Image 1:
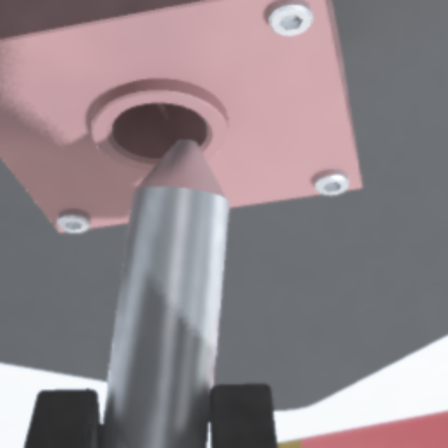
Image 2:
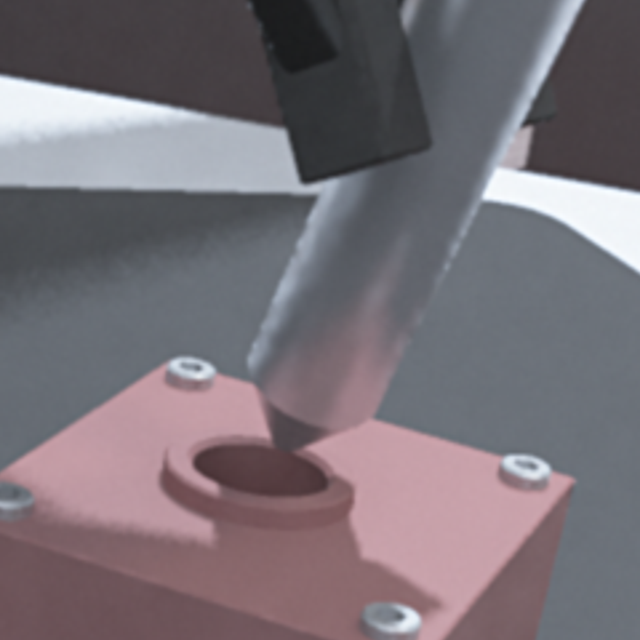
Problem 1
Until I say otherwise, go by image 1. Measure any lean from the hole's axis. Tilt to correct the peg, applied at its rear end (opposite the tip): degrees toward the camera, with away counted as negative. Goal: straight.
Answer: 19°
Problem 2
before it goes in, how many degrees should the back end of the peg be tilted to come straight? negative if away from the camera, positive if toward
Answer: +19°
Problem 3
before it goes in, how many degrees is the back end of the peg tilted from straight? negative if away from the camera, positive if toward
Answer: -19°
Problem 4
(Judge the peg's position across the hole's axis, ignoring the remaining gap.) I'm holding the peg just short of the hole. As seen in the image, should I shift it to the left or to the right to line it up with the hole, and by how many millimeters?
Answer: To the left, 4.7 mm
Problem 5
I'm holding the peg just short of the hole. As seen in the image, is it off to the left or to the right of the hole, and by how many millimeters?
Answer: To the right, 4.7 mm
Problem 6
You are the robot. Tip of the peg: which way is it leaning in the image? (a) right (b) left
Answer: a
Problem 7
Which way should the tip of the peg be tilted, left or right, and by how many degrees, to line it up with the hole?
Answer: Left, 6 degrees
